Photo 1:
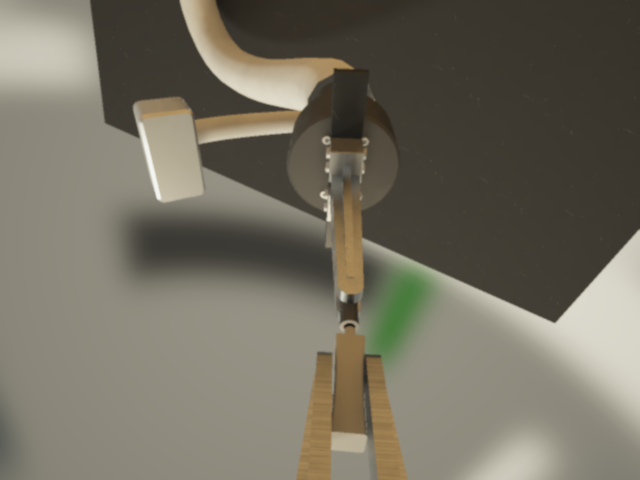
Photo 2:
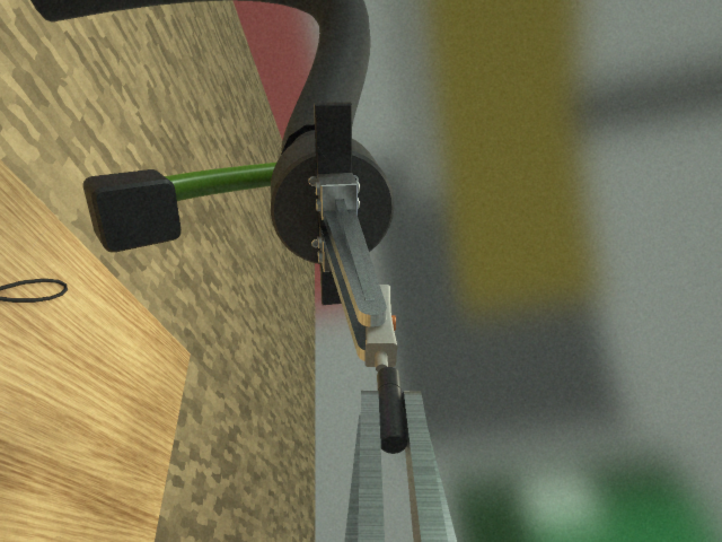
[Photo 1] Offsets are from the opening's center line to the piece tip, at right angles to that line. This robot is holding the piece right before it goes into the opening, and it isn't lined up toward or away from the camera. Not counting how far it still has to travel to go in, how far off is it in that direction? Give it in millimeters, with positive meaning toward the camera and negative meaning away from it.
+2 mm
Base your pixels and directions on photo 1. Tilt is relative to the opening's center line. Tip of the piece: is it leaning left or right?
Right.
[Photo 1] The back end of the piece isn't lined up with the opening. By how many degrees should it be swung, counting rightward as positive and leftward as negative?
+3°
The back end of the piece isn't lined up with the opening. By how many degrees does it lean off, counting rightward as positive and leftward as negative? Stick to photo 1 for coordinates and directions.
-3°
